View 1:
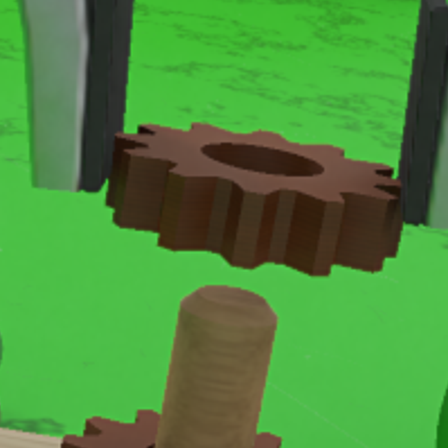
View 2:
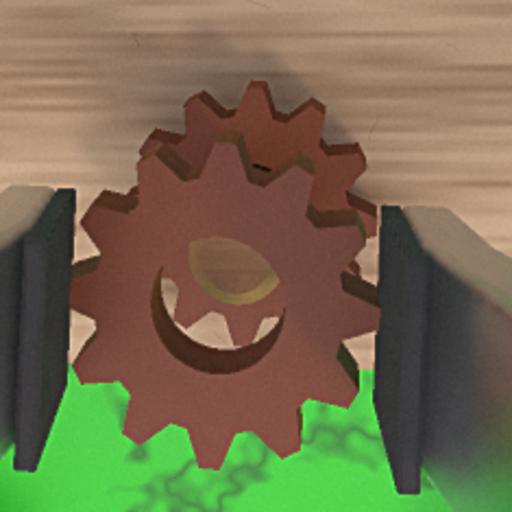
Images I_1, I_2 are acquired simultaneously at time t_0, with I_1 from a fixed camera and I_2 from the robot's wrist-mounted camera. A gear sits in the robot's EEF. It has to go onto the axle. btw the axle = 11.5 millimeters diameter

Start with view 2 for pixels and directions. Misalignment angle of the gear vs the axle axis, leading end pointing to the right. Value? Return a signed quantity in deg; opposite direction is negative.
0.0

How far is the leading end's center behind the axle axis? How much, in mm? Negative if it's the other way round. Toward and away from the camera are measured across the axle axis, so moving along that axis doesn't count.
0.9

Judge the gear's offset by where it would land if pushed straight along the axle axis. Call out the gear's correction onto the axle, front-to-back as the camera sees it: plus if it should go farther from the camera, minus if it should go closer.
-0.9 mm

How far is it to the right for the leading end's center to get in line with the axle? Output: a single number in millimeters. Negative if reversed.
0.4

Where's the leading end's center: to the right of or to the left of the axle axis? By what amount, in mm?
Left, 0.4 mm
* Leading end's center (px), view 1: (249, 229)
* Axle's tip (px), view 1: (231, 296)
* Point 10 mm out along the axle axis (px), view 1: (247, 211)
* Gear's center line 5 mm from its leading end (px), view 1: (257, 187)
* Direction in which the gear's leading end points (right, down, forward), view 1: [-0.14, 0.93, 0.34]
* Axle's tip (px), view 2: (235, 258)
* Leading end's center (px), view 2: (224, 284)
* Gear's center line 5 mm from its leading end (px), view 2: (220, 297)
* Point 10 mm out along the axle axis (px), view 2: (228, 282)
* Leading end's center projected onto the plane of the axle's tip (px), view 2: (230, 265)
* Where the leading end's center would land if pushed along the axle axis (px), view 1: (237, 294)
